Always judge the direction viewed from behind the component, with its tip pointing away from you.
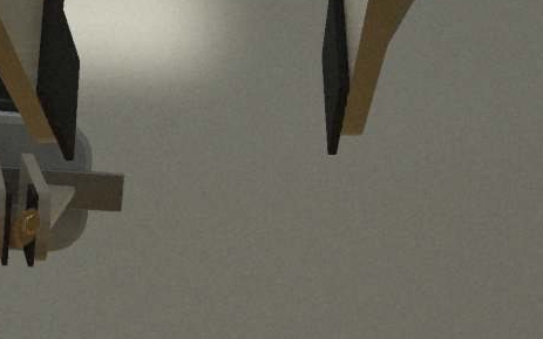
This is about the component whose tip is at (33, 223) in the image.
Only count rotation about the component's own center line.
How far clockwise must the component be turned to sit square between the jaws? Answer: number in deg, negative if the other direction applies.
13

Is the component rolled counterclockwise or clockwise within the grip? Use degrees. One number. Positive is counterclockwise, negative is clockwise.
13
